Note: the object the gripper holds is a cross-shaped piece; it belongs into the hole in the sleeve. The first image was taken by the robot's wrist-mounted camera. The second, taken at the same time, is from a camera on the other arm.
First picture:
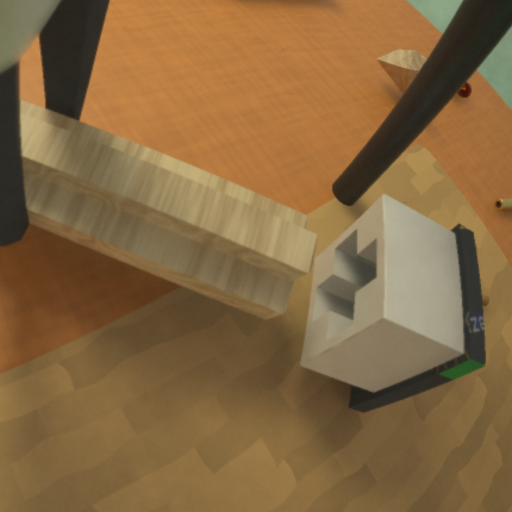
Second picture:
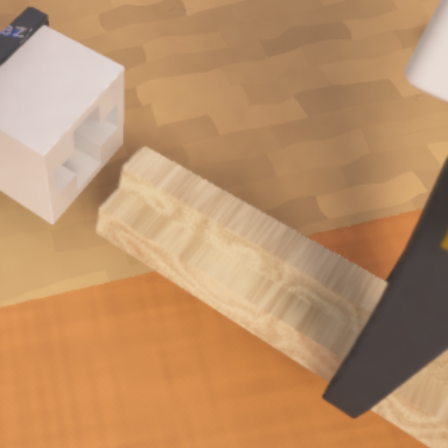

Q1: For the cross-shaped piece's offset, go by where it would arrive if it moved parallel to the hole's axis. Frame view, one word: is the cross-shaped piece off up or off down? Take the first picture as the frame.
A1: down
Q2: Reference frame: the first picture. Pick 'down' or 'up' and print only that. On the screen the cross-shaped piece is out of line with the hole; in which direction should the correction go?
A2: up
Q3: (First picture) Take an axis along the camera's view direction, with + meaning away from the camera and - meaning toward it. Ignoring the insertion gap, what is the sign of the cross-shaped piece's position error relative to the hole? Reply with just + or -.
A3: +
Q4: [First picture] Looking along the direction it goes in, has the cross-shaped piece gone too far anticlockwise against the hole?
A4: No
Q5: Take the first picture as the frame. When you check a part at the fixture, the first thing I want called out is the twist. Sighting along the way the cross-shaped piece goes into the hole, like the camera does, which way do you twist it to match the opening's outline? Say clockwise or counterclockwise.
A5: counterclockwise
